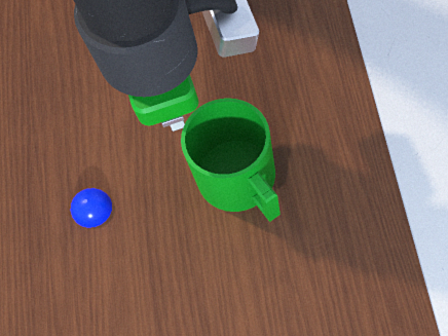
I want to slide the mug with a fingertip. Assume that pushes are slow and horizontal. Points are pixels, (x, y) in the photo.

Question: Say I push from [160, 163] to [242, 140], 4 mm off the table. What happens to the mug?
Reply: It slides, and turns clockwise by about 50° (seen from above).
